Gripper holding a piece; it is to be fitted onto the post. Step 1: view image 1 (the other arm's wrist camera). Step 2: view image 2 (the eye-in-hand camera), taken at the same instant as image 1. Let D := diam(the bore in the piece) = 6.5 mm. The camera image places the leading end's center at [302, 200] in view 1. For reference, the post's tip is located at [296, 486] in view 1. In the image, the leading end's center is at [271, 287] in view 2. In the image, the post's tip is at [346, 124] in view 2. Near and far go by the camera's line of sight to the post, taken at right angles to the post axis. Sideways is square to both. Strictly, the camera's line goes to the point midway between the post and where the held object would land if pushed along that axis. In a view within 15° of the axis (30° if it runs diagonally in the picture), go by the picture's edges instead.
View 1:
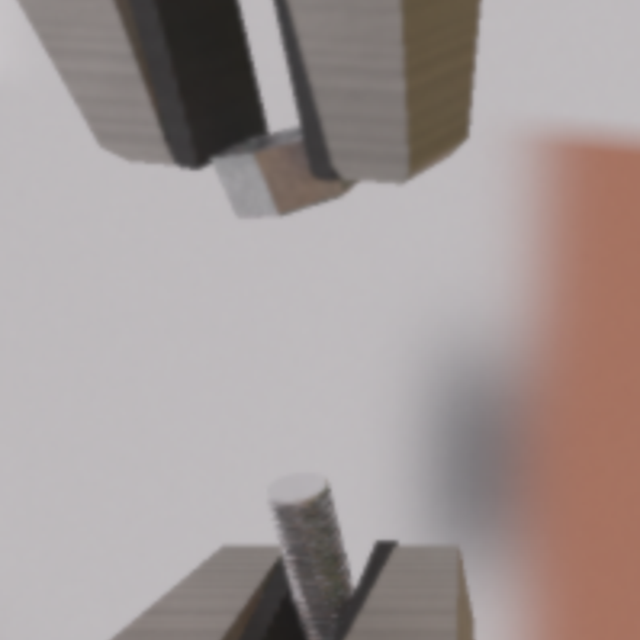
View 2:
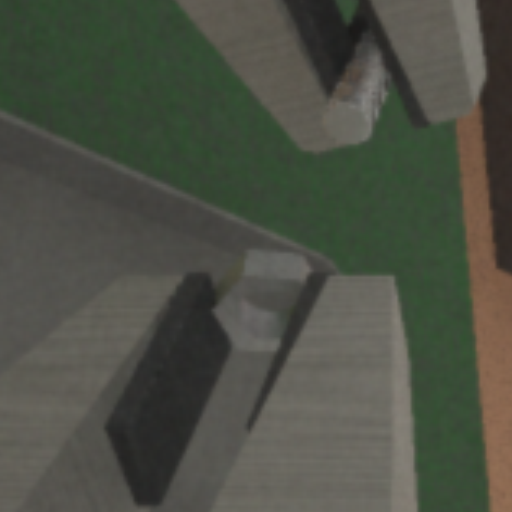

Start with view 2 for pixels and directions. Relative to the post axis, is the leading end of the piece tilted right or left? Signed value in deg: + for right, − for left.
-10.2
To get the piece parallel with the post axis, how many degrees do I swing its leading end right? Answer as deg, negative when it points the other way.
10.2
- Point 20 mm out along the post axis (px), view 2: [306, 215]
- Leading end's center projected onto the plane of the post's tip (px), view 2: [326, 164]
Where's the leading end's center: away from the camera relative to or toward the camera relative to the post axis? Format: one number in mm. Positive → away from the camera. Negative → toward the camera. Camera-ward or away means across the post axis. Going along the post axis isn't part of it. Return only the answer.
6.5
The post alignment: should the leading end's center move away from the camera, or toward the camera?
Toward
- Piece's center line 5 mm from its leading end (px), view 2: [268, 314]
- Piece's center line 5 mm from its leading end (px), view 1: [277, 139]
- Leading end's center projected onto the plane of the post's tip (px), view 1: [360, 463]
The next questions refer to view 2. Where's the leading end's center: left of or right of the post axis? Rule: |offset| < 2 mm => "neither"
neither
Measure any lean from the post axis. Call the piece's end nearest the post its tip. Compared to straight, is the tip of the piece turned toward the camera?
No
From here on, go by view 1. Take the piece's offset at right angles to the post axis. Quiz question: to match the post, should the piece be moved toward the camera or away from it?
Toward it
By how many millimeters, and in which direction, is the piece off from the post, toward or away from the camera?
2.2 mm away from the camera
